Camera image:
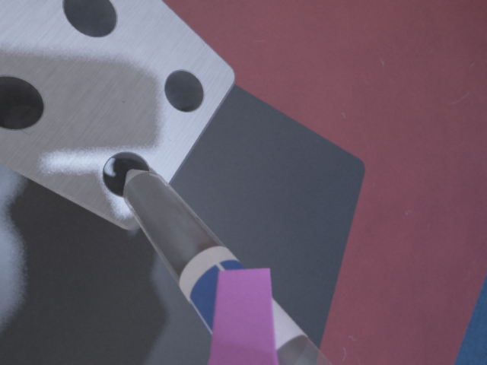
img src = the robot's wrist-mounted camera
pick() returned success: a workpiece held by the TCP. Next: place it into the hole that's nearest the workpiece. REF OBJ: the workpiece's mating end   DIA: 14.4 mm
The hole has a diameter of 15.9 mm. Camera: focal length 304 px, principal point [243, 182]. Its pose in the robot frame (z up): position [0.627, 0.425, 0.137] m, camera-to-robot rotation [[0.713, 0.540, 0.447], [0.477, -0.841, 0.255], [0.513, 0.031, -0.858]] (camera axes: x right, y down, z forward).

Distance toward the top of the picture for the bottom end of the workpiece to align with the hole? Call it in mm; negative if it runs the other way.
-0.4
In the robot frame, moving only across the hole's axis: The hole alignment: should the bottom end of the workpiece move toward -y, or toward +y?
-y
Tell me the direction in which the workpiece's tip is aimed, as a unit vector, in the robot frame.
[-0.37, 0.28, -0.88]
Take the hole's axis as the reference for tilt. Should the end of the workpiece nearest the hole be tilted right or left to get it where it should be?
right
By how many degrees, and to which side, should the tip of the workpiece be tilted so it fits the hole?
9° to the right
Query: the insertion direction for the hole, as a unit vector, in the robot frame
[0.00, 0.00, -1.00]
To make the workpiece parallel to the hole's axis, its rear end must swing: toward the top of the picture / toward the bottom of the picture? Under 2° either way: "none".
up
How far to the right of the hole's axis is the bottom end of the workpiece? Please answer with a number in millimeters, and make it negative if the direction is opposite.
1.0
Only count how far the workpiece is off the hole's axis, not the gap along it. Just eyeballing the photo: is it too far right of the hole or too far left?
It's too far right.
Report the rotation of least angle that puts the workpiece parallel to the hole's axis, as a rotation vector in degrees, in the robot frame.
[-17, -22, 0]
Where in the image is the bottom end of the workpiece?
[131, 173]
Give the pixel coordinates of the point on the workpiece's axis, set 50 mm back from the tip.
[201, 264]
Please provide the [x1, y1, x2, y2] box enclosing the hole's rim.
[103, 152, 149, 196]
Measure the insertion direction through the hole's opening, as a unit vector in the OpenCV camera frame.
[-0.51, -0.03, 0.86]
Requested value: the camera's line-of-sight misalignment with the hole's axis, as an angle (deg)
10°
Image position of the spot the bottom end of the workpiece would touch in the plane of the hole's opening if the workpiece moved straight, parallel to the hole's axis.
[130, 173]
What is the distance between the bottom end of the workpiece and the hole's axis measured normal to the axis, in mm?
1.1 mm
